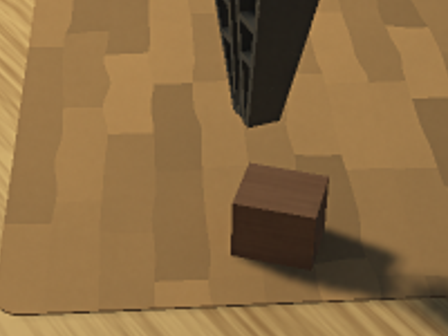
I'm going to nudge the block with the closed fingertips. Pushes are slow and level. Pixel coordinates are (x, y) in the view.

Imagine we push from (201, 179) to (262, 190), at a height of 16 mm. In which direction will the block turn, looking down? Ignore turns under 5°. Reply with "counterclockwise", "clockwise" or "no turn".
clockwise
